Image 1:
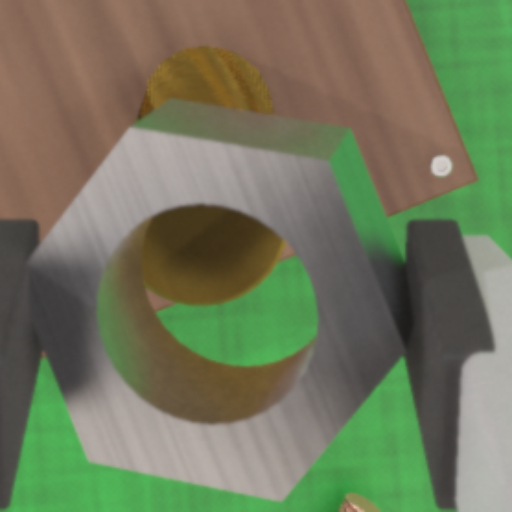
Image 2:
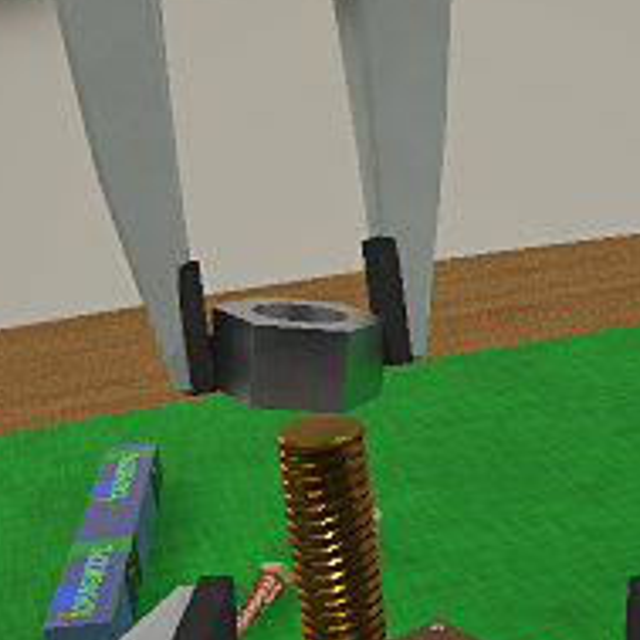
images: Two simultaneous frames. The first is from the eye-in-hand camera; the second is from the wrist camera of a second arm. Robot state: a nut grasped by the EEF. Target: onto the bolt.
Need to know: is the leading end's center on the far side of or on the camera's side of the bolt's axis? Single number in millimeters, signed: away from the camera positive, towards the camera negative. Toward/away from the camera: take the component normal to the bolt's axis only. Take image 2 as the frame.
+3.0
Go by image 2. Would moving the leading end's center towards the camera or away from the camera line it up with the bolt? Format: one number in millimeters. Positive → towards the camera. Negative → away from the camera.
+3.0
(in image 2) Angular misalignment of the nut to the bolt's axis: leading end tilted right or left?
Left
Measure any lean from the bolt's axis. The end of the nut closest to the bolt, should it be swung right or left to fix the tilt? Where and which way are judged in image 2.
It should be swung right.
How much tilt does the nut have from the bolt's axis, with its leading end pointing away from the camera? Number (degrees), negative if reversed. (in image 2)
-2
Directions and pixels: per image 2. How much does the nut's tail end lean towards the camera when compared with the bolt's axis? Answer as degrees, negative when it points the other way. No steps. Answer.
-2
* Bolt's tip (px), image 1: (200, 219)
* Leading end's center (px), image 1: (239, 266)
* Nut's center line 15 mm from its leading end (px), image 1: (215, 301)
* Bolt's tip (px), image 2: (319, 428)
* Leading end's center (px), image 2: (294, 391)
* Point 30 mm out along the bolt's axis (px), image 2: (306, 313)
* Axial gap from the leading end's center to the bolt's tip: 9.6 mm
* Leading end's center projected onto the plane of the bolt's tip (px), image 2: (298, 427)
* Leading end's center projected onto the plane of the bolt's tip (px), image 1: (239, 247)
